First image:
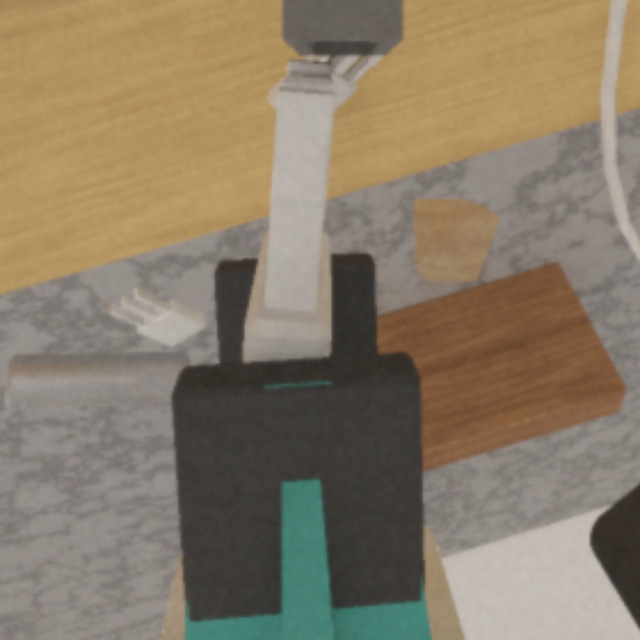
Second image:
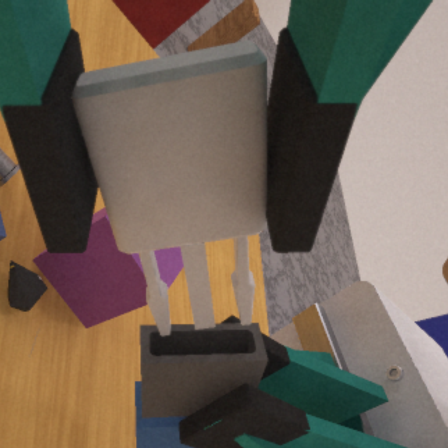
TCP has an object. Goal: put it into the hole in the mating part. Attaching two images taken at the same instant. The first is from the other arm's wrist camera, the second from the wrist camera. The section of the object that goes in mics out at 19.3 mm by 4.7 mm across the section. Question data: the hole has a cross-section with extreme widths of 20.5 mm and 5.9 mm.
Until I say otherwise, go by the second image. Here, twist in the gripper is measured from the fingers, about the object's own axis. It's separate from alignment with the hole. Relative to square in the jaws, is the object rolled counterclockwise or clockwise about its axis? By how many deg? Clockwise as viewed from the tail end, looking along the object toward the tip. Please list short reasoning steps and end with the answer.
Across its tip, its midline runs from (160, 327) to (249, 315)
Square in the fingers, that would run from (160, 326) to (249, 316)
So it's rolled about 2° counterclockwise
Final answer: counterclockwise, 2°

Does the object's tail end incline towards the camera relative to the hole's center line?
no

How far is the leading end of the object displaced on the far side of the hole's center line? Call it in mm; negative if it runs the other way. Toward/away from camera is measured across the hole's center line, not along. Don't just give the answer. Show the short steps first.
The second image: tip at (204, 321), hole at (202, 342)
The first image: tip at (308, 74), hole at (342, 49)
Let g be the gap along the axis, d the offset away from the second image's camera, and s the offset to the right in the second image
s ≈ -0.2 mm
In the second image it looks 4.0 mm out along the axis: 0.62 g + 0.78 d = 4.0
In the first image it looks 2.3 mm out along the axis: 1.0 g - 0.01 d - 0.06 s = 2.3
Solving: g = 2.3 mm, d = 3.3 mm
Final answer: +3.3

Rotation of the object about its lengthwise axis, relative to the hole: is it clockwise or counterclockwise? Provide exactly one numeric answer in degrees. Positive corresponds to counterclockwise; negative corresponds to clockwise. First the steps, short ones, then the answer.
Across its tip, its midline runs from (160, 327) to (249, 315)
Matched to the hole, that would run from (160, 328) to (249, 314)
So it's rolled about 2° clockwise
Final answer: -2

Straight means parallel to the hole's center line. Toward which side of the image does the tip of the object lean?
Right

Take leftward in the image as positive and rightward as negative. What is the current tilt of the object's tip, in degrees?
-12°
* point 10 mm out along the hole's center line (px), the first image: (342, 154)
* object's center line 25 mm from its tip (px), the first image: (290, 312)
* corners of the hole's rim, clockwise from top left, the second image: (148, 331), (251, 329), (257, 353), (149, 356)
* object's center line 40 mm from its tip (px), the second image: (170, 97)
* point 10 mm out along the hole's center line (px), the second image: (208, 306)
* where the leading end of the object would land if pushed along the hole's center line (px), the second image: (203, 329)
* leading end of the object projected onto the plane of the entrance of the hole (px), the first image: (308, 49)

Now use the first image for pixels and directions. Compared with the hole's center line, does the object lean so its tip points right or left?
right

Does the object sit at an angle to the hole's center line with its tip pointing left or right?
right
